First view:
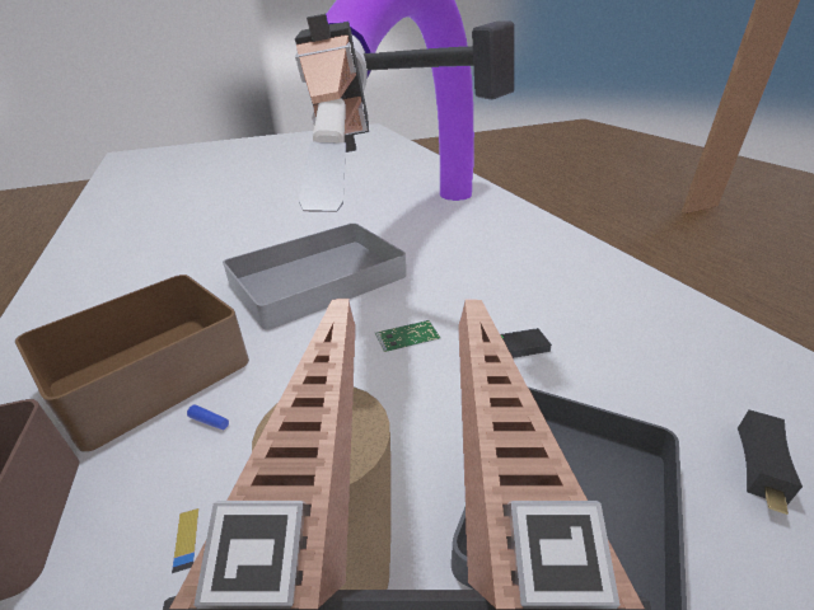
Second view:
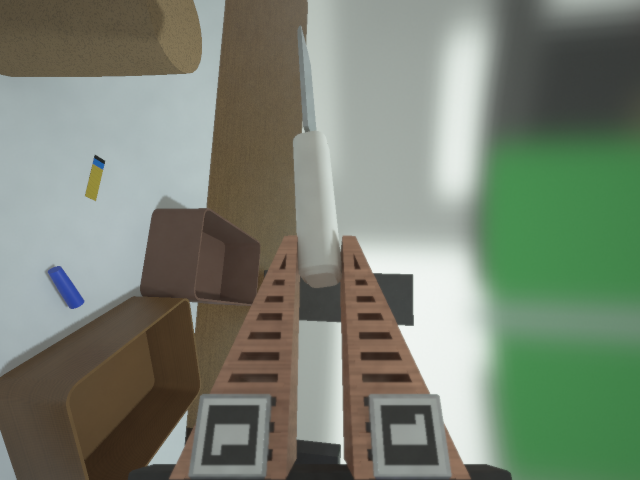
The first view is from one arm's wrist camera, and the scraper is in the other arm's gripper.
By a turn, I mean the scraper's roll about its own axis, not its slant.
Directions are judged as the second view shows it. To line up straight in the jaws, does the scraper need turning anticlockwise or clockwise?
Clockwise
